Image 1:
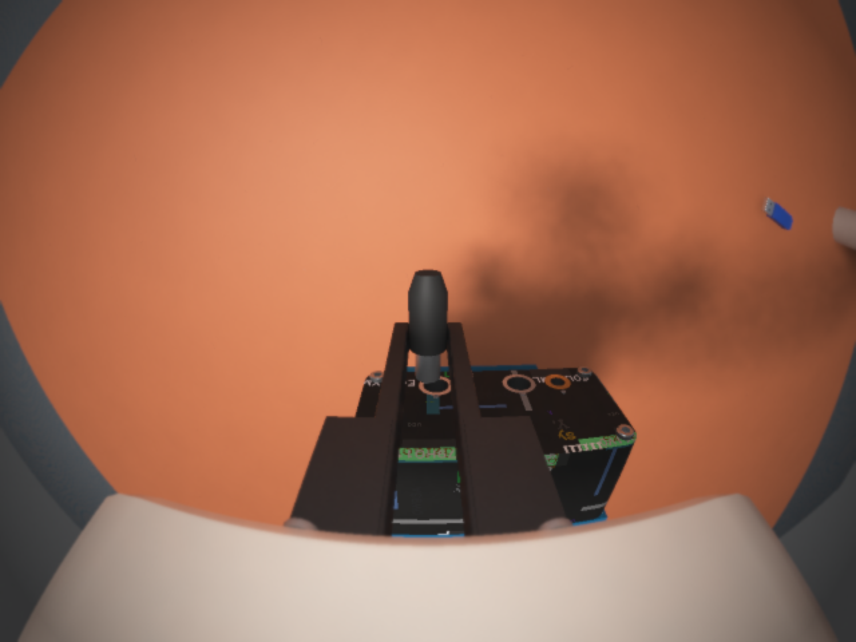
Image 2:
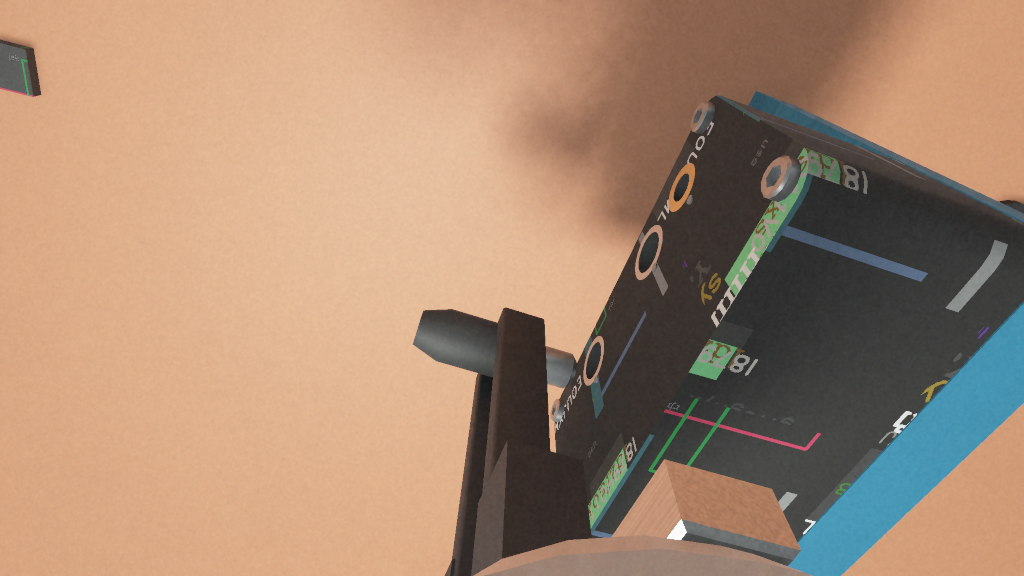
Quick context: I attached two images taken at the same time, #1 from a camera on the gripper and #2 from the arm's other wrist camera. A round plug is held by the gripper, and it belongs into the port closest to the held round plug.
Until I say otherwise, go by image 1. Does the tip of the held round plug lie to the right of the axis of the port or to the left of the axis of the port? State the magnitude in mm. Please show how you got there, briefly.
Tip at (427, 379), port at (436, 385)
Gap along the axis ≈ 5.2 mm
Pushed straight in, it lands at (428, 390)
Its miss has a component of 8.0 px to the left
Scale that way ≈ 2.5 px/mm
Offset = 8.0 / 2.5 = 3.2 mm
So: Left, 3.2 mm
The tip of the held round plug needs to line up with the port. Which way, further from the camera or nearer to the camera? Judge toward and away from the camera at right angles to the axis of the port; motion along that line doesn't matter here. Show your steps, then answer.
Image 1: tip at (427, 379), port at (436, 385)
Image 2: tip at (572, 372), port at (593, 360)
Let g be the gap along the axis, d the offset away from image 1's camera, and s the offset to the right in image 1
s ≈ -3.2 mm
In image 1 it looks 2.4 mm out along the axis: 0.83 g + 0.56 d + 0.01 s = 2.4
In image 2 it looks 4.6 mm across the axis (down is positive): -0.56 d - 0.83 s = 4.6
Solving: g = 5.3 mm, d = -3.5 mm
So: Further
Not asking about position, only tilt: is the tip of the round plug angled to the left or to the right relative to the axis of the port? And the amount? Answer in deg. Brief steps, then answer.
Tip at (427, 379)
30 mm back along its center line: (427, 306)
If it were straight, that would be at (427, 307)
The difference has a component of 0.7 px to the right
At about 2.83 px/mm, that's 0.7 / 2.83 = 0.2 mm
Its rear end leans asin(0.2 / 30) = 0° that way
So: 0°
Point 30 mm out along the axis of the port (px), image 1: (436, 317)
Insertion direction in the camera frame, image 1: [0.01, 0.92, 0.40]
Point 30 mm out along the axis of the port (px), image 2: (487, 330)
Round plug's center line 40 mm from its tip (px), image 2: (427, 329)
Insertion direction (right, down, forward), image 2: [0.95, 0.28, 0.14]
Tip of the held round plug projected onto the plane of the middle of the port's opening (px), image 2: (590, 377)
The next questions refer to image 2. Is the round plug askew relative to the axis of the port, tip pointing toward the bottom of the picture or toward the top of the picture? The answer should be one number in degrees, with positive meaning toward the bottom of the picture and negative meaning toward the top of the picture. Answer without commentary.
1
